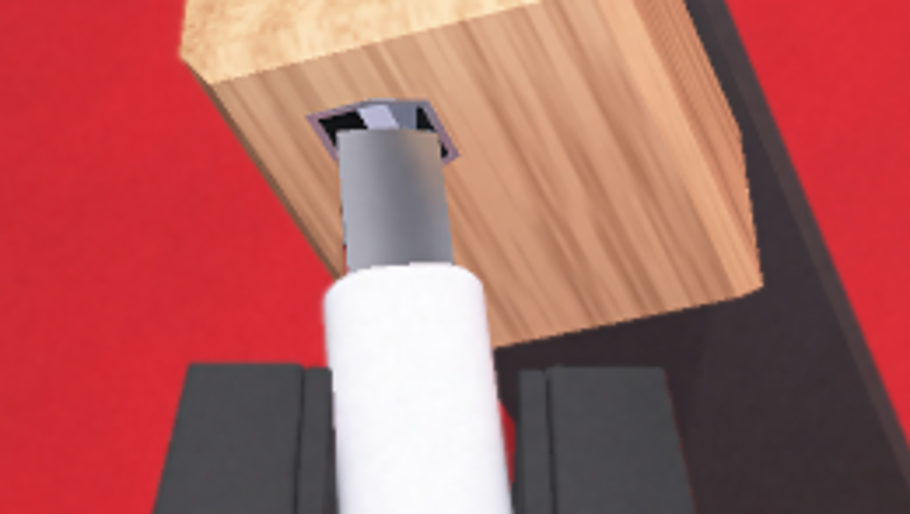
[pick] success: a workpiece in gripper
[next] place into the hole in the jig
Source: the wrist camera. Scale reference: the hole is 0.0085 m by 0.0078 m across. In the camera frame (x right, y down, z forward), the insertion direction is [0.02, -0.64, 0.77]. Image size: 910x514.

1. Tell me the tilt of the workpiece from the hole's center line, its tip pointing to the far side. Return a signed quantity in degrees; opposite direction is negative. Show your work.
If it were straight, the workpiece would be seen about 51° from end-on
It's seen about 58° from end-on
Its back end leans 58 - 51 = 7° to the far side, so its tip points to the near side
Answer: -7
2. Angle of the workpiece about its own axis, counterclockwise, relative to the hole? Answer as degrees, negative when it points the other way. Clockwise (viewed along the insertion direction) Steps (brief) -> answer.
Across its tip, its midline runs from [337, 159] to [437, 151]
Matched to the hole, that would run from [341, 169] to [434, 142]
So it's rolled about 21° clockwise
Answer: -21
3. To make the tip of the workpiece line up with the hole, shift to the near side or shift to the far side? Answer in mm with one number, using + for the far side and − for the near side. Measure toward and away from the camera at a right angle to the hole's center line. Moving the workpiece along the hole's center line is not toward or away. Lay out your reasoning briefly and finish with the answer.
Tip at [387, 155], hole at [387, 141]
Gap along the axis ≈ 3.1 mm
Pushed straight in, it lands at [388, 121]
Its miss has a component of 19.8 px to the near side
Scale that way ≈ 8.67 px/mm
Offset = 19.8 / 8.67 = 2.3 mm
Answer: 2.3
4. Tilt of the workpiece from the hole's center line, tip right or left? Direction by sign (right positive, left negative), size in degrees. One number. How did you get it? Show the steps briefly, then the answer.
Tip at [387, 155]
20 mm back along its center line: [414, 418]
If it were straight, that would be at [381, 401]
The difference has a component of 32.9 px right
At about 15.31 px/mm, that's 32.9 / 15.31 = 2.1 mm
Its back end leans asin(2.1 / 20) = 6° that way, so its tip points left
Answer: -6
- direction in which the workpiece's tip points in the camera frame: [-0.09, -0.72, 0.69]
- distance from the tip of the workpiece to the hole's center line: 2.3 mm
